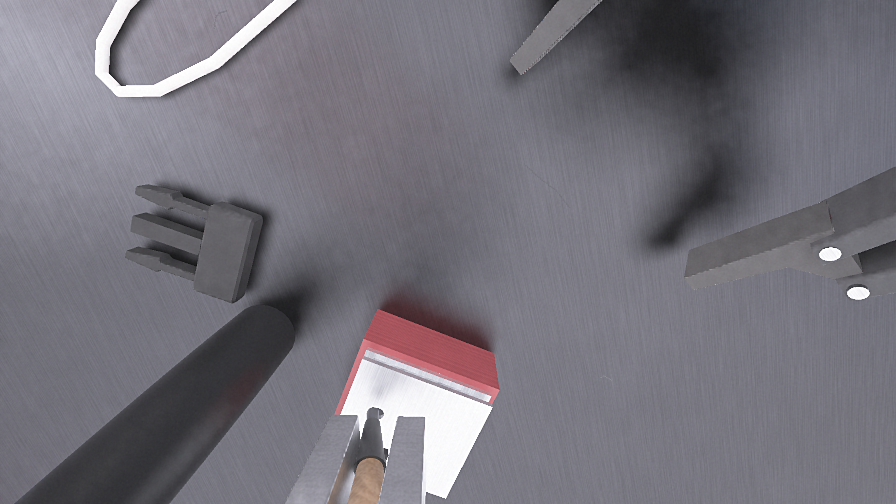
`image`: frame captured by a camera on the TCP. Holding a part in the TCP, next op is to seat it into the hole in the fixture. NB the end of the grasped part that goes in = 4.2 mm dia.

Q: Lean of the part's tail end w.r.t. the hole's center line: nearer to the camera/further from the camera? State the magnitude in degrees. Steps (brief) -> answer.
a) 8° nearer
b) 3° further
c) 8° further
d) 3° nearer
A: Tip at [373, 412]
30 mm back along its center line: [369, 481]
If it were straight, that would be at [350, 482]
The difference has a component of 4.9 px nearer to the camera
At about 2.91 px/mm, that's 4.9 / 2.91 = 1.7 mm
Its tail end leans asin(1.7 / 30) = 3° that way, so its tip points further from the camera
Answer: d
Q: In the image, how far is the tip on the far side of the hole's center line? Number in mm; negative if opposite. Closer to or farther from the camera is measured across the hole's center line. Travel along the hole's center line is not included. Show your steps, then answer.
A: Tip at [373, 412], hole at [377, 413]
Gap along the axis ≈ 4.3 mm
Pushed straight in, it lands at [375, 404]
Its miss has a component of 8.5 px nearer to the camera
Scale that way ≈ 2.39 px/mm
Offset = 8.5 / 2.39 = 3.6 mm
Answer: -3.6
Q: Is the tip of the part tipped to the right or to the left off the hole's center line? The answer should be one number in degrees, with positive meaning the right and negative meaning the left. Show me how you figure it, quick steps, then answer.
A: Tip at [373, 412]
30 mm back along its center line: [369, 481]
If it were straight, that would be at [350, 482]
The difference has a component of 17.4 px to the right
At about 3.64 px/mm, that's 17.4 / 3.64 = 4.8 mm
Its tail end leans asin(4.8 / 30) = 9° that way, so its tip points to the left
Answer: -9
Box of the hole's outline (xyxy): [370, 407, 384, 419]
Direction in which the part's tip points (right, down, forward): [-0.14, -0.27, 0.95]
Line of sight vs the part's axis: 36°
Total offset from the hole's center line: 3.9 mm
